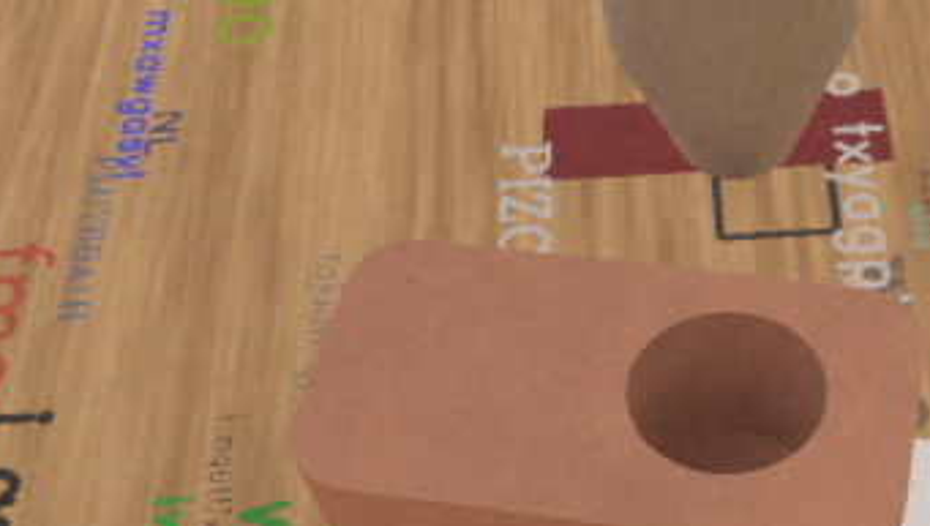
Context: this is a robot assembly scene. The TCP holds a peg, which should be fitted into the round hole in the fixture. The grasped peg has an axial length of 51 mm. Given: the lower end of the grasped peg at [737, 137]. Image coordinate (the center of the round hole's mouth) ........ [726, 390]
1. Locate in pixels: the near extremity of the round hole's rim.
[726, 474]

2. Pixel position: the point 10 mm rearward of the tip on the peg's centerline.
[732, 35]

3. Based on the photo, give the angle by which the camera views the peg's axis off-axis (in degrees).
48 deg

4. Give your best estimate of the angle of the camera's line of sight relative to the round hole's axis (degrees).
38 deg

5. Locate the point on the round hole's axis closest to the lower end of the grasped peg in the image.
[726, 164]

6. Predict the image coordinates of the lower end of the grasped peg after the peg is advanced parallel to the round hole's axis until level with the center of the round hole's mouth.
[735, 366]

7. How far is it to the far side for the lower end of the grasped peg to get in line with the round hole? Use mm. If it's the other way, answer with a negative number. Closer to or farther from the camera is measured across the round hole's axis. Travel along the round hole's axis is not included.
-3.2

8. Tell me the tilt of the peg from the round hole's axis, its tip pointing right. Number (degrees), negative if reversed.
+3

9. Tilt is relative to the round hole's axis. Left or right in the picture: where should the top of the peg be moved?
Right

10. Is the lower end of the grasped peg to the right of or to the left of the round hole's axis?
right

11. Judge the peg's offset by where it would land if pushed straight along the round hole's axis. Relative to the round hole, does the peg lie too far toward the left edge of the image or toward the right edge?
It lies too far toward the right edge.
